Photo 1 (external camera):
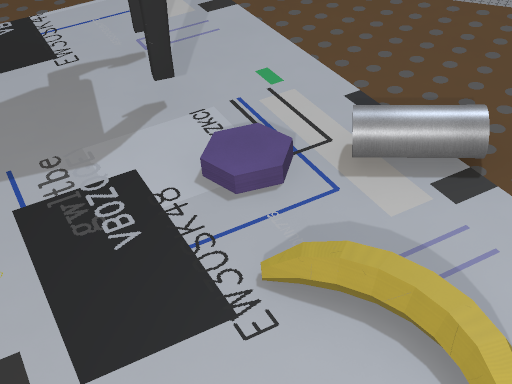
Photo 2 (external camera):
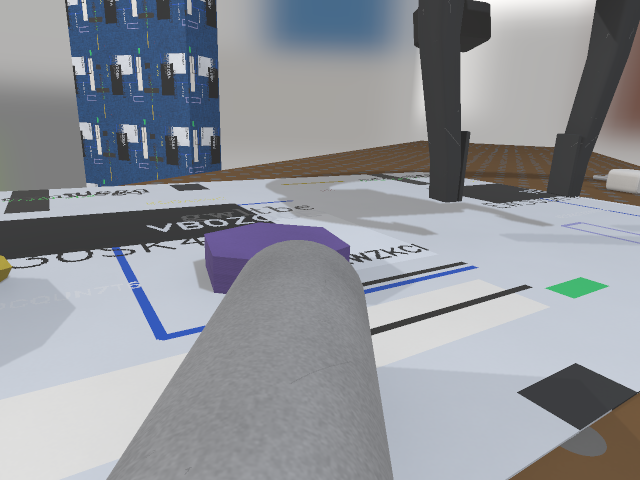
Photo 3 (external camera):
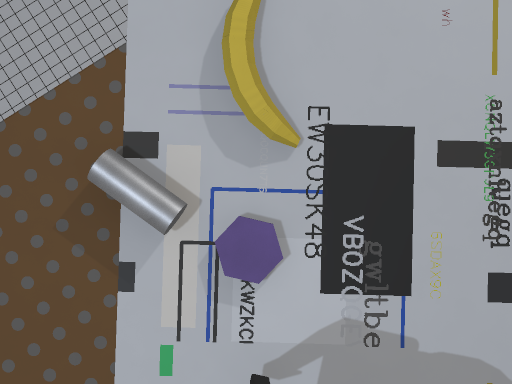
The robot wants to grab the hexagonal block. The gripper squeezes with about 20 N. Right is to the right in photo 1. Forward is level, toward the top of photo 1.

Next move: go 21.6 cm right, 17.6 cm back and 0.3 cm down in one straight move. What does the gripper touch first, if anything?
The solid steel rod
